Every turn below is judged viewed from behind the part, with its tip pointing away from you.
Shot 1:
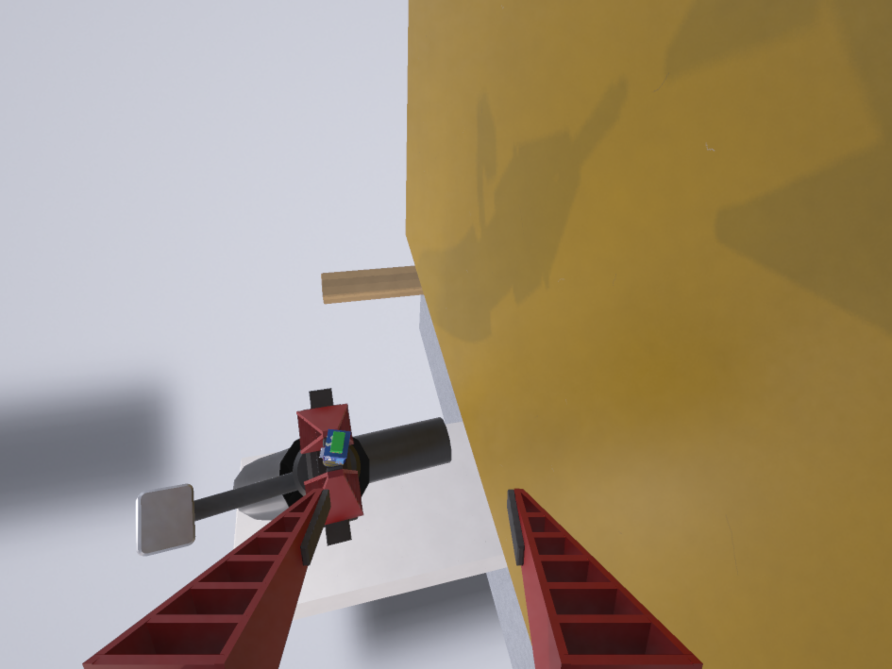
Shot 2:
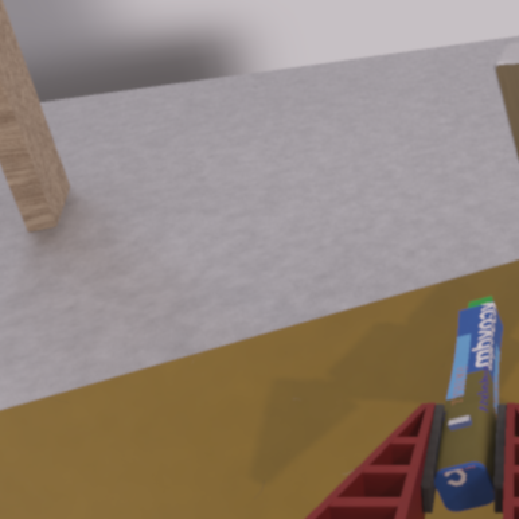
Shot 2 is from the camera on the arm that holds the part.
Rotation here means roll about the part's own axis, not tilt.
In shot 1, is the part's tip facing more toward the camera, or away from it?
toward
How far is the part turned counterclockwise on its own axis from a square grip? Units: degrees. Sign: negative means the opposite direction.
+17.2
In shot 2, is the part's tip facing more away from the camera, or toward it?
away
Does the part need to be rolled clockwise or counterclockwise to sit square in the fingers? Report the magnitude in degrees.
clockwise, 17.2°
